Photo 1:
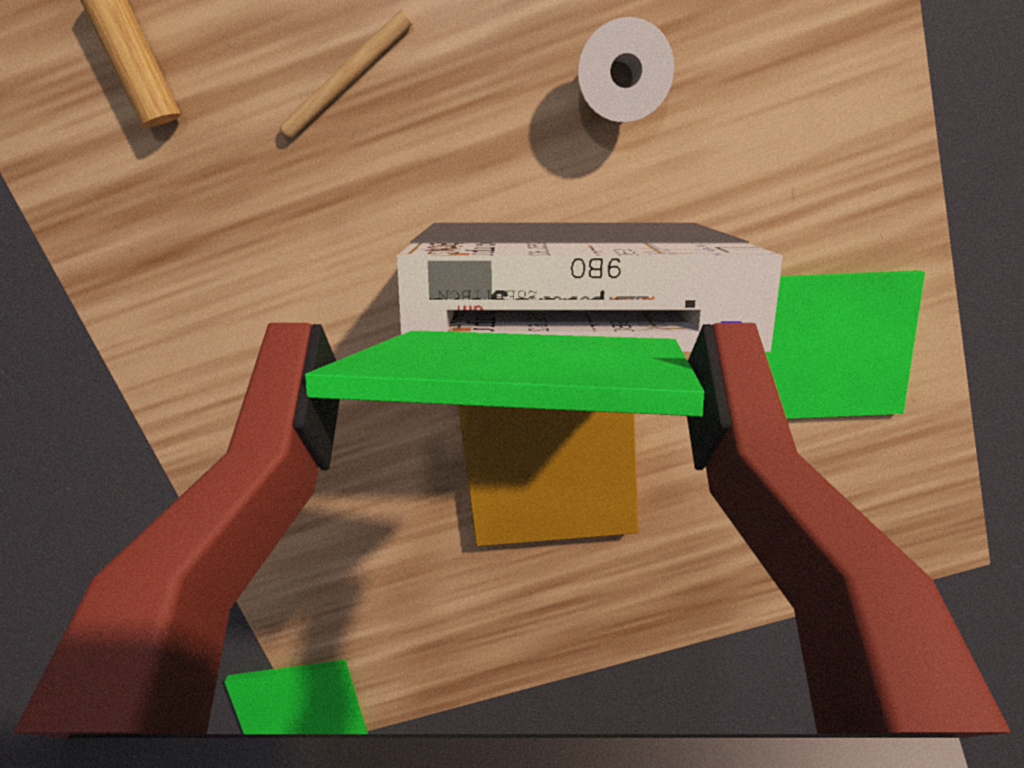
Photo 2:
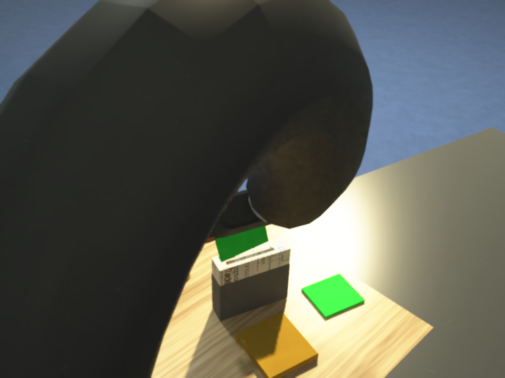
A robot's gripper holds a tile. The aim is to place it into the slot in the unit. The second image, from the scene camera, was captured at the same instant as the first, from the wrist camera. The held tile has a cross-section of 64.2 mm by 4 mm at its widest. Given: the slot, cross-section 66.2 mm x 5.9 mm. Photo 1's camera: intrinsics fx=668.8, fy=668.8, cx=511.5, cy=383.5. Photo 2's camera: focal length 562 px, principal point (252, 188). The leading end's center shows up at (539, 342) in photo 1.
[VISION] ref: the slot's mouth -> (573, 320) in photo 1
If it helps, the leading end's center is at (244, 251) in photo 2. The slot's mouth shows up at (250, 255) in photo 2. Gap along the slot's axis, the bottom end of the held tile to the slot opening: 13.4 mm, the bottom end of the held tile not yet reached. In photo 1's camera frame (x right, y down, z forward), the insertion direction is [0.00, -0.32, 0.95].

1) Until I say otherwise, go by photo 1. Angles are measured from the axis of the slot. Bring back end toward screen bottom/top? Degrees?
Toward screen bottom, 7°
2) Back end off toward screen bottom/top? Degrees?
Toward screen top, 7°
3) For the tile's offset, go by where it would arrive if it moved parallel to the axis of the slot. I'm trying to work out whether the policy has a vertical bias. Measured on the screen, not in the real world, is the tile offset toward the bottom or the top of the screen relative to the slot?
Bottom
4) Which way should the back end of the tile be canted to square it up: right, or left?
It should be canted right.
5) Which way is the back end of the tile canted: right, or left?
It's canted left.
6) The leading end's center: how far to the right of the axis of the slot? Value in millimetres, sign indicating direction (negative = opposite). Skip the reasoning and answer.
-9
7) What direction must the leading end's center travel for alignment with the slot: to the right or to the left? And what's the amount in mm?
9 mm right
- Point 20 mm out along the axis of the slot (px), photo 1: (580, 340)
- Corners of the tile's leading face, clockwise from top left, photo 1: (412, 330), (675, 338), (674, 355), (412, 346)
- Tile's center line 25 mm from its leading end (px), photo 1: (524, 359)
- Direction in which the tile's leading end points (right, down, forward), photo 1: [0.16, -0.20, 0.97]
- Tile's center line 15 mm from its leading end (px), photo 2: (242, 241)
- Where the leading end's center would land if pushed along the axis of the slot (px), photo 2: (244, 259)
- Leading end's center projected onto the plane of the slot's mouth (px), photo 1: (537, 329)
